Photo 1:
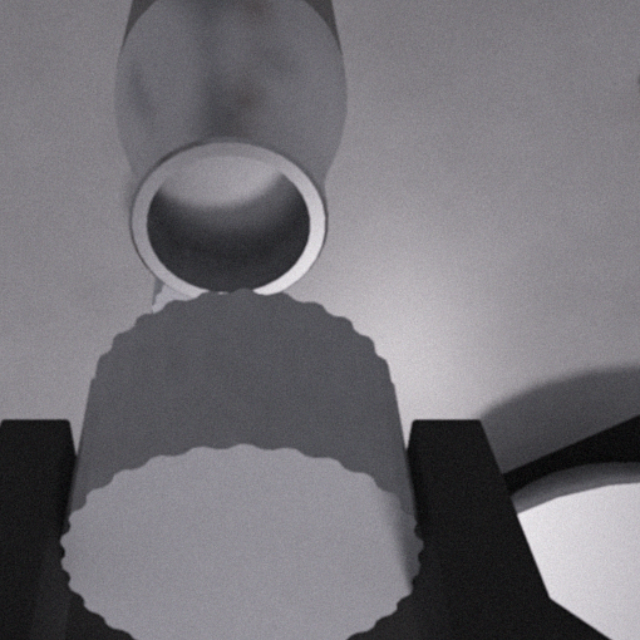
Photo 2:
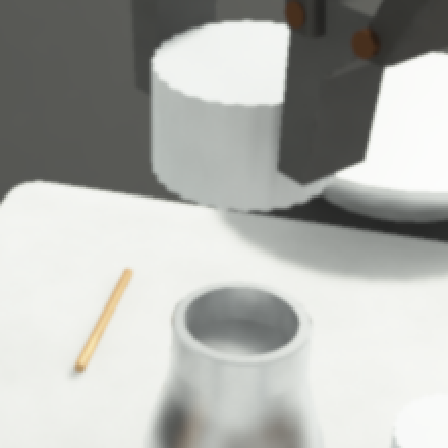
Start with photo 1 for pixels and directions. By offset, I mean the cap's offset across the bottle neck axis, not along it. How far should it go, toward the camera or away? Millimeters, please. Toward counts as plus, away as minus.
-0.6 mm

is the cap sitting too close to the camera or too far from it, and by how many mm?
too close to the camera, 0.6 mm

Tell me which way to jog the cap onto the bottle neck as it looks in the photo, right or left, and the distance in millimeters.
Left, 2.0 millimeters

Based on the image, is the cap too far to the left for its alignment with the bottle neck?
No
